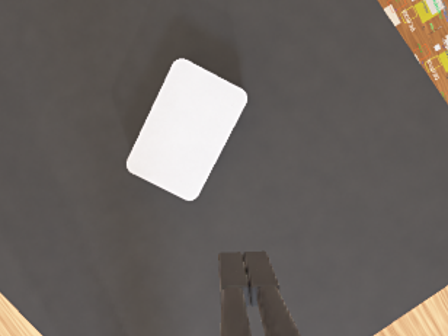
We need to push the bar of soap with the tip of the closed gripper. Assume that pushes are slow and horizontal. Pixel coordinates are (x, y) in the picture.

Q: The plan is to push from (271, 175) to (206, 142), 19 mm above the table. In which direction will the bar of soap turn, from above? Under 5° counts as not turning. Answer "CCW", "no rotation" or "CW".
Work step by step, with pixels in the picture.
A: In the picture, it goes mostly left.
The center of mass is at (186, 130).
The push's line passes through the center of mass.
Pushing left, through the center of mass, slides it with almost no turn.
Answer: no rotation
